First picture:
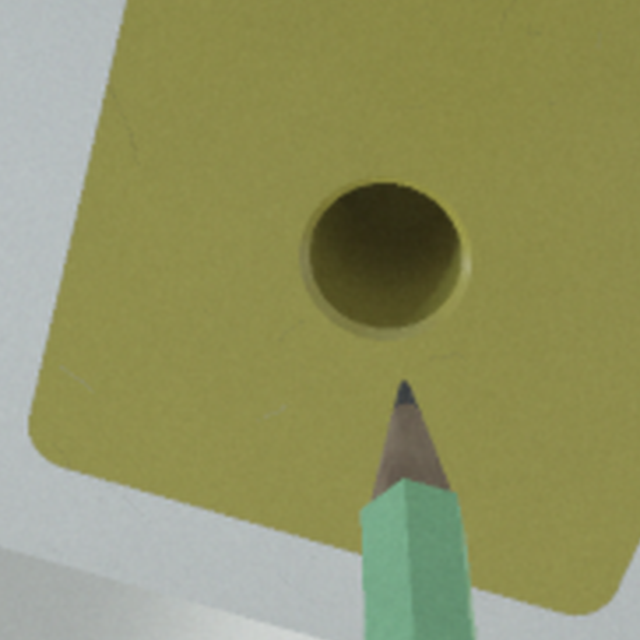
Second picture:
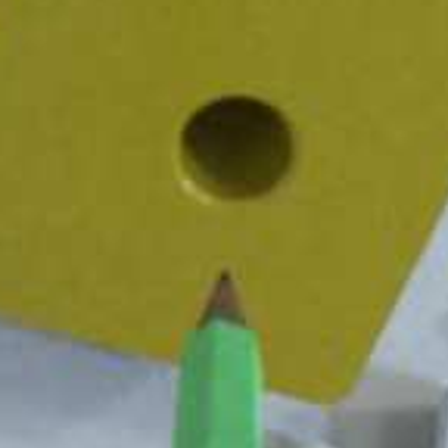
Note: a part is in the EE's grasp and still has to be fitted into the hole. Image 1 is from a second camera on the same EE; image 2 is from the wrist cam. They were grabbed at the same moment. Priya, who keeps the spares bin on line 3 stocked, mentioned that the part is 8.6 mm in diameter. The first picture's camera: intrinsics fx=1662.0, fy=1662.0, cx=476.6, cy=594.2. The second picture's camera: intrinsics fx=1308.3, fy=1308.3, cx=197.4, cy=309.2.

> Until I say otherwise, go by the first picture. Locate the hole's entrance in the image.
(385, 260)
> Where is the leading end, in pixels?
(404, 384)
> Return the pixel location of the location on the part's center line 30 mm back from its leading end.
(419, 600)
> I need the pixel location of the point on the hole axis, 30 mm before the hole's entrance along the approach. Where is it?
(375, 385)
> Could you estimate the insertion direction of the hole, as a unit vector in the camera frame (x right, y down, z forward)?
[-0.02, -0.53, 0.85]
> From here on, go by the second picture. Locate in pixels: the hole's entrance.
(235, 152)
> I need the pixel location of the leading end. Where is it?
(225, 273)
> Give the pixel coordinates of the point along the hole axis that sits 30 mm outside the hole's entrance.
(246, 262)
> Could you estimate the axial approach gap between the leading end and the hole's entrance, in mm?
31.4 mm
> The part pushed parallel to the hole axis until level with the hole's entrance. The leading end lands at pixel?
(217, 157)
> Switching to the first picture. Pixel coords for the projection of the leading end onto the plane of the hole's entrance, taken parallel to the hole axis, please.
(410, 254)
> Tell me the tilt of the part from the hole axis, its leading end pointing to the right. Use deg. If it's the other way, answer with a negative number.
-4
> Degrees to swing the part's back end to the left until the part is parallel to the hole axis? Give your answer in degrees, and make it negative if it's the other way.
+4
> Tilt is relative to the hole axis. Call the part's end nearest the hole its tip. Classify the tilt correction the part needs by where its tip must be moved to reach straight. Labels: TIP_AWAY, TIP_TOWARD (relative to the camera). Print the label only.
TIP_AWAY
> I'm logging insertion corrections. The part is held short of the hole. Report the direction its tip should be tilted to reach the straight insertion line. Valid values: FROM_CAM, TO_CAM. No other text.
FROM_CAM
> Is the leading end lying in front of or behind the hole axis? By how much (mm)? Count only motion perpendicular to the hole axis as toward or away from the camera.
In front, 0.9 mm
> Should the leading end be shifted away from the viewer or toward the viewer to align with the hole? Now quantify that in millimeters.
Away, 0.9 mm
